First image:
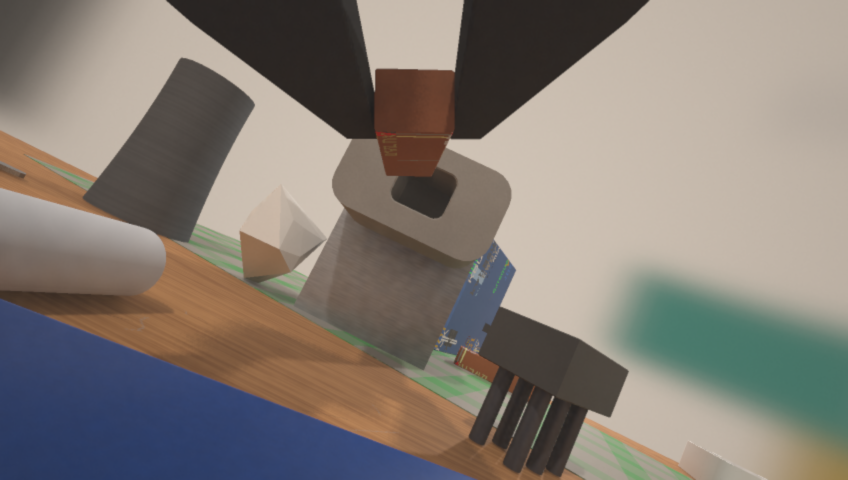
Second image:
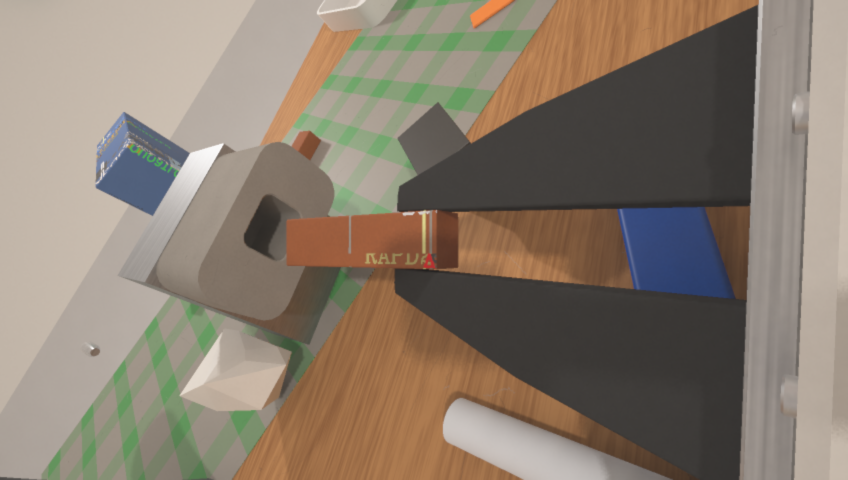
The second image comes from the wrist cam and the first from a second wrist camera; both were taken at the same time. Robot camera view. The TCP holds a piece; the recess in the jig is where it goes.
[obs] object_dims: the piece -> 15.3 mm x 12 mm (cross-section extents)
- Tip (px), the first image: (409, 157)
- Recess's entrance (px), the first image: (424, 188)
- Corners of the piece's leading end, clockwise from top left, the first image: (385, 138), (432, 139), (432, 176), (385, 175)
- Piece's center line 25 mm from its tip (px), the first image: (410, 139)
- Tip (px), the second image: (300, 242)
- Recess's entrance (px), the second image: (274, 228)
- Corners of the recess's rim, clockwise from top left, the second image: (267, 190), (304, 215), (282, 264), (241, 242)
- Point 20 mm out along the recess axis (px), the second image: (304, 228)
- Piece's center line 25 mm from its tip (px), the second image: (356, 241)
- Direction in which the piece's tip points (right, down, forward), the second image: [-0.84, 0.02, 0.54]
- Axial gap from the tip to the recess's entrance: 23.5 mm
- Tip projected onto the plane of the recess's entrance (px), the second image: (264, 241)
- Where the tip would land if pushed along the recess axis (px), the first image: (410, 178)

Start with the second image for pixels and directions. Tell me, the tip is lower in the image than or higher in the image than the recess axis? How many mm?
5.2 mm lower

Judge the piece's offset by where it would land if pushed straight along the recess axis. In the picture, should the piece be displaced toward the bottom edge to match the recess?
No

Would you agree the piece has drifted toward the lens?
Yes

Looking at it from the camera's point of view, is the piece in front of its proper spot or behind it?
front

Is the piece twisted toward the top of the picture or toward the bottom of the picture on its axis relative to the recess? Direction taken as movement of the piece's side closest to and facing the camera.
Down

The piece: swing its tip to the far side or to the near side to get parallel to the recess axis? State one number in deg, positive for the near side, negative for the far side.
-8

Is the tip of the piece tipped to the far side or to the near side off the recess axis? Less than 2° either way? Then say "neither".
Near side
